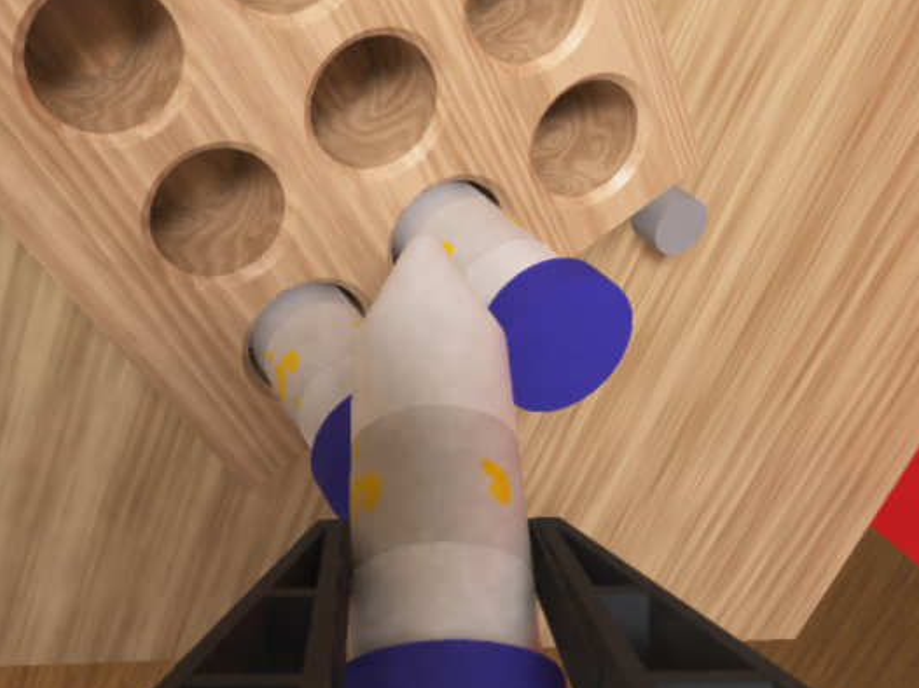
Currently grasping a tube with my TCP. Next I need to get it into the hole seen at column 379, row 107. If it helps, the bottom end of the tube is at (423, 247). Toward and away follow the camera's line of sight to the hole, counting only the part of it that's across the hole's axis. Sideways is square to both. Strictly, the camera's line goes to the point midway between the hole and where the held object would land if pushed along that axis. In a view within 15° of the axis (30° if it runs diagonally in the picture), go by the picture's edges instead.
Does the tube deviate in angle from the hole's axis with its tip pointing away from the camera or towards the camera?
Away

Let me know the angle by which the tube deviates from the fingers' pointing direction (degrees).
43

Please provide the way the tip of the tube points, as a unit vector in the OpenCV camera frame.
[0.00, -0.76, 0.64]

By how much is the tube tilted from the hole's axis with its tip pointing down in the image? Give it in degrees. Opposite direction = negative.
-29

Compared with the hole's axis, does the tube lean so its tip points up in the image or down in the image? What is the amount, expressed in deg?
29° up

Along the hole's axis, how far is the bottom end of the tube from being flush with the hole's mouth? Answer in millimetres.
36.9 mm

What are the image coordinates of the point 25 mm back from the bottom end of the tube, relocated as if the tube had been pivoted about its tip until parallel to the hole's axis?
(500, 323)

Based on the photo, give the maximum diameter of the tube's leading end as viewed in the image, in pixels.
36

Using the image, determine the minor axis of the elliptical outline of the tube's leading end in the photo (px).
24

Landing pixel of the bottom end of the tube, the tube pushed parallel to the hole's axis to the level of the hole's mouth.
(338, 164)

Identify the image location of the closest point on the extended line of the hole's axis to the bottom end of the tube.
(472, 181)

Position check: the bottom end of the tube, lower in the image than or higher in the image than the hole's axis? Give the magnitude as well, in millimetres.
13.1 mm lower

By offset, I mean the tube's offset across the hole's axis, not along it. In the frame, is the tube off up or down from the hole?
down
